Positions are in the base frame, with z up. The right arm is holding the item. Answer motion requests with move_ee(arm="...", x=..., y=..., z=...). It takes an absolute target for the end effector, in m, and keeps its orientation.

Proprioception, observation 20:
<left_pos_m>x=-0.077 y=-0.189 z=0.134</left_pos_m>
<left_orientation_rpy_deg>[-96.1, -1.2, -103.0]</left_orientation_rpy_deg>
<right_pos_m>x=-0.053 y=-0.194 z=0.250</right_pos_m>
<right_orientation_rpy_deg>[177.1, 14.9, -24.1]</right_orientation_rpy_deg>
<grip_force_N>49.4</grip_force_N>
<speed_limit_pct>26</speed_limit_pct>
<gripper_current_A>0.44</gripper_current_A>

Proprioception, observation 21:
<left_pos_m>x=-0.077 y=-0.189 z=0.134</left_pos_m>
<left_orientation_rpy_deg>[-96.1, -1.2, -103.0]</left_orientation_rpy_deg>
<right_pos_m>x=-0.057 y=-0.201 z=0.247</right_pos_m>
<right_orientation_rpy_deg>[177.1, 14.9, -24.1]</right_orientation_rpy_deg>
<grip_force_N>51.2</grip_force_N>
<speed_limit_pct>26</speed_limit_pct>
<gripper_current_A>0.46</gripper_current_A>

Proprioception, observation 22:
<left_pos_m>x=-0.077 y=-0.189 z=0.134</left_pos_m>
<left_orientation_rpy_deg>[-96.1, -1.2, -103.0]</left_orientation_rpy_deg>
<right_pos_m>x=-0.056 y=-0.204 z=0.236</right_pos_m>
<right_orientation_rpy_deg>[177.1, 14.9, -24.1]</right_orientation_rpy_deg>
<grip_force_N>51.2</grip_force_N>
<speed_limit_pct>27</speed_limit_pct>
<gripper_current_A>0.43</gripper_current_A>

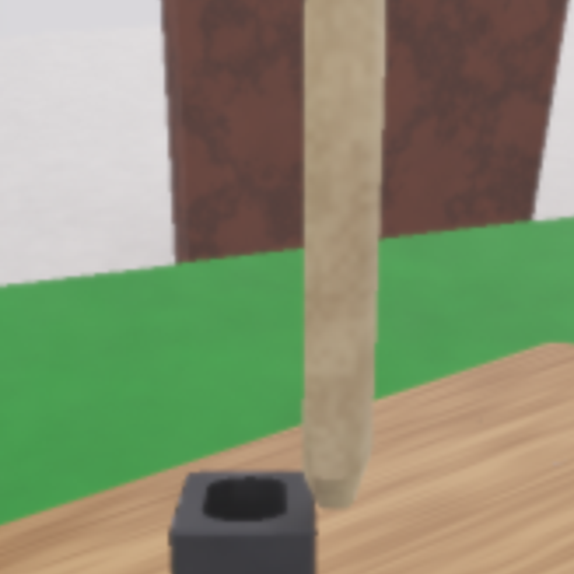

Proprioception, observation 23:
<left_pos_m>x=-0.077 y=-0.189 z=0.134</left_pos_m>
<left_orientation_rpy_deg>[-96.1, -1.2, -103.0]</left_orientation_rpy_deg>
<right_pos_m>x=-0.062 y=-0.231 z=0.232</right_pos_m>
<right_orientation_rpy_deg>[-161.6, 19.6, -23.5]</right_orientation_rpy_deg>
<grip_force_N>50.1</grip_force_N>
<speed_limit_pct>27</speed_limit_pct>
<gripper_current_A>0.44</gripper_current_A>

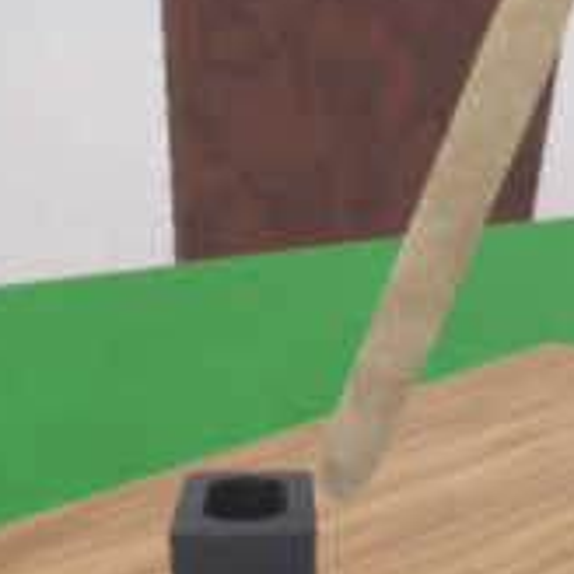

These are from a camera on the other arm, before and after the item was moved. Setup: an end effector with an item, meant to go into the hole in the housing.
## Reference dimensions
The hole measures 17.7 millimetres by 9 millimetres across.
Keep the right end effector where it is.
move_ee(arm="right", x=-0.062, y=-0.231, z=0.232)
